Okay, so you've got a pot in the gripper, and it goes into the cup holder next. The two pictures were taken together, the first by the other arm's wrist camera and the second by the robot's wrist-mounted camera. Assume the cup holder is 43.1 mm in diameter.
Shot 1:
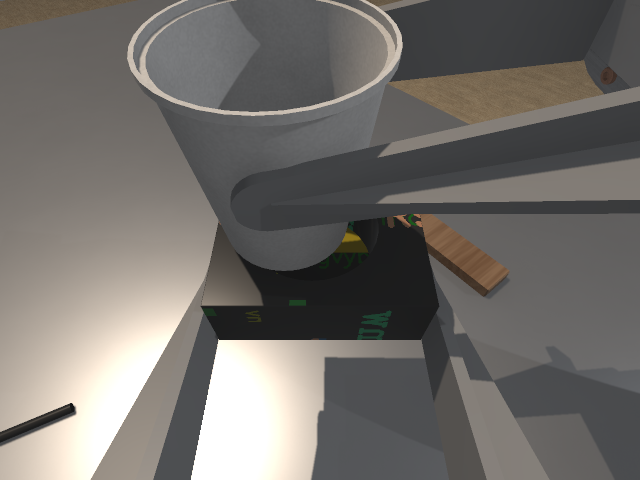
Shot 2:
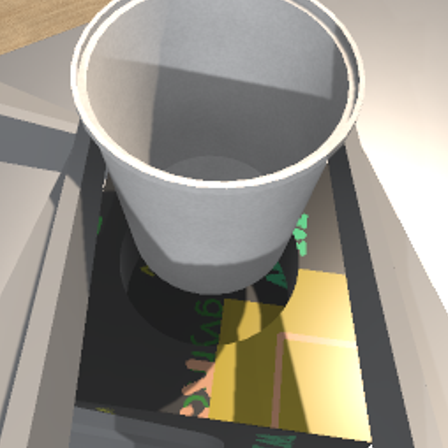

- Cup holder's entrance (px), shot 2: [209, 254]
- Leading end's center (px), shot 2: [211, 219]
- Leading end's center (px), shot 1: [287, 219]
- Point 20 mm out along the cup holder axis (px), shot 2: [211, 212]
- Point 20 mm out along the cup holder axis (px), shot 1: [311, 179]
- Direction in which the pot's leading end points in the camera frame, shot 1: [0.00, 0.60, 0.80]
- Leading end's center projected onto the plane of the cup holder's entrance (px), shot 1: [288, 225]
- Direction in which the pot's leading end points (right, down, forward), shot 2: [-0.04, 0.67, 0.74]
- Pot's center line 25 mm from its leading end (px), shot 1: [280, 159]

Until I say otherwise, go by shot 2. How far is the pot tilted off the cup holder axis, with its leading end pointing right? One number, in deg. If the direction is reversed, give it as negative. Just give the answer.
0
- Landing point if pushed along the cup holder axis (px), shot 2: [210, 225]
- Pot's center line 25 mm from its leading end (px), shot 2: [214, 161]
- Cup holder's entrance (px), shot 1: [312, 223]

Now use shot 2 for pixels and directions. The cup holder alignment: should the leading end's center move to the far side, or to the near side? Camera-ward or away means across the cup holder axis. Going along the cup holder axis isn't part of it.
Near side
